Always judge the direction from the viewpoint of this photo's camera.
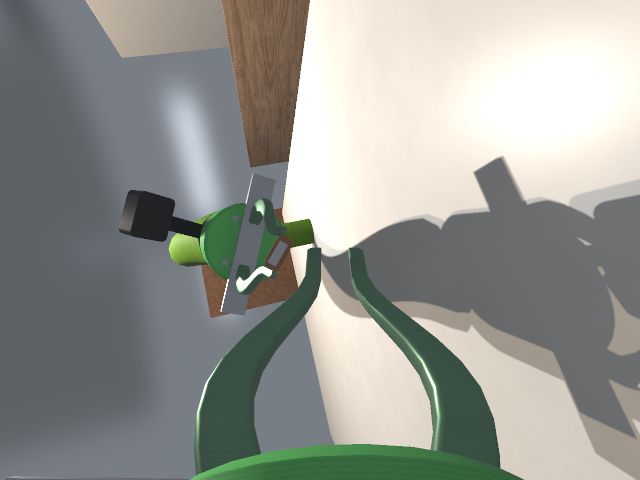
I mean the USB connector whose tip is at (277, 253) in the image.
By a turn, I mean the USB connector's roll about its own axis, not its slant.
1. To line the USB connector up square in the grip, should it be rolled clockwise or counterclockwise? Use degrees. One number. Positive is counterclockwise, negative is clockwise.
17.0
